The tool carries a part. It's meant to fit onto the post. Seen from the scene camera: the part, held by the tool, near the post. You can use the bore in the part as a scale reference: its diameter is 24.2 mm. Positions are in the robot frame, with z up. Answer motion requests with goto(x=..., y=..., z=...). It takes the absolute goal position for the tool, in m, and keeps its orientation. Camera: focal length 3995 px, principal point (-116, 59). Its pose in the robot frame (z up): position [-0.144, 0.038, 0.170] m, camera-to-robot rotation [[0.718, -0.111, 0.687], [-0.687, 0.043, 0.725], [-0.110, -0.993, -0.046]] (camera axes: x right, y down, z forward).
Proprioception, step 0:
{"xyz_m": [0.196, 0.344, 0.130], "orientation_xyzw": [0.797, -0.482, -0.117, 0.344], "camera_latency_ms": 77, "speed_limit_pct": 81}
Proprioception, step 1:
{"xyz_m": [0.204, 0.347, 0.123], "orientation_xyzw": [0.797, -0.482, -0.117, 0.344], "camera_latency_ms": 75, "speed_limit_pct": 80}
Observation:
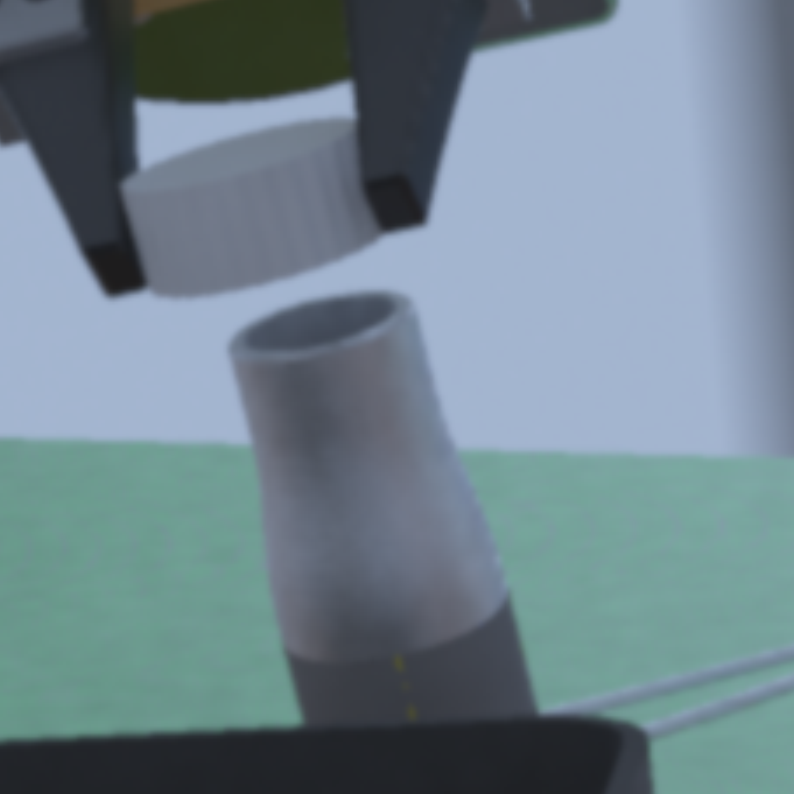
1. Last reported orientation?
[0.797, -0.482, -0.117, 0.344]
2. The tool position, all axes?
[0.204, 0.347, 0.123]
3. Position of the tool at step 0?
[0.196, 0.344, 0.130]
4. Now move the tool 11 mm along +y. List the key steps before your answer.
Now at [0.204, 0.347, 0.123]
Move by [0.000, 0.011, 0.000]
x: 0.204 + 0.000 = 0.204
y: 0.347 + 0.011 = 0.358
z: 0.123 + 0.000 = 0.123
Answer: goto(x=0.204, y=0.358, z=0.123)
